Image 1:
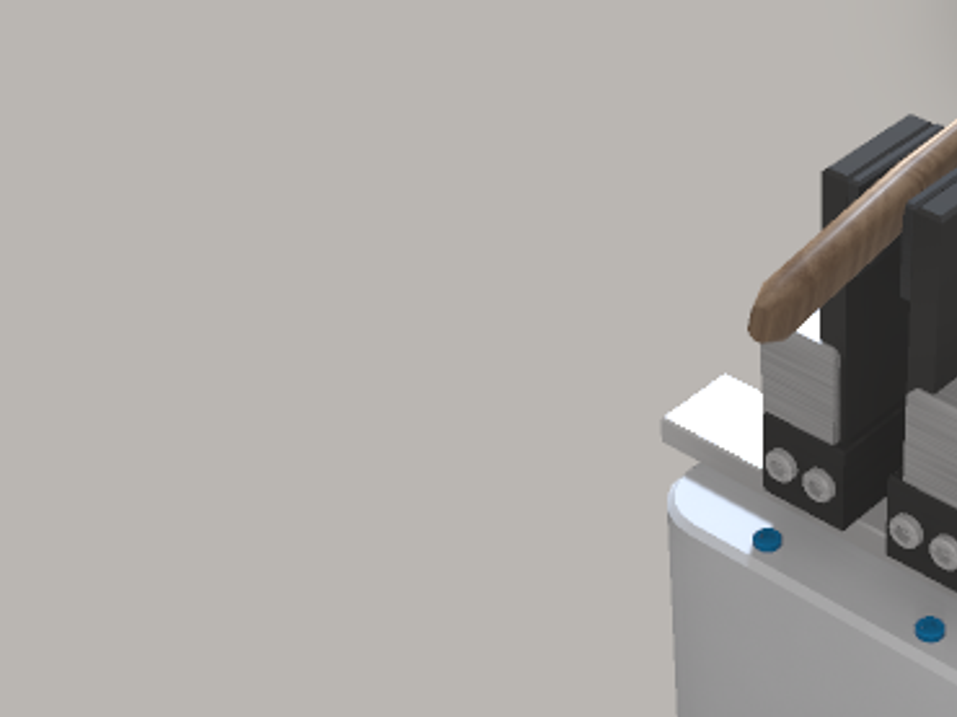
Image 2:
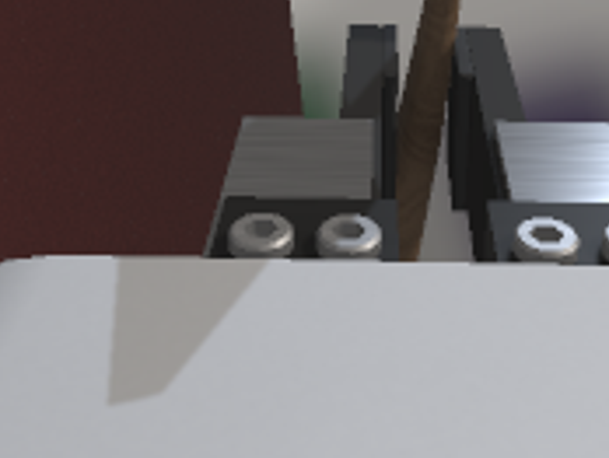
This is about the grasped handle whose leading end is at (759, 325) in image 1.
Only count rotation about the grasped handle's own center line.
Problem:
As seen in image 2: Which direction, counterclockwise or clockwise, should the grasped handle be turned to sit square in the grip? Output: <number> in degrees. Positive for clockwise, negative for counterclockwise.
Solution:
10
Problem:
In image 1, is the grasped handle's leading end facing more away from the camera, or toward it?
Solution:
Toward
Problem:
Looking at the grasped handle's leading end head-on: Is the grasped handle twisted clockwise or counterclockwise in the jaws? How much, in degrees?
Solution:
Clockwise, 10 deg
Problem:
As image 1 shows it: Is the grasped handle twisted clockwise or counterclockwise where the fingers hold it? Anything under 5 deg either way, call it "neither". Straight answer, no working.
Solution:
Clockwise
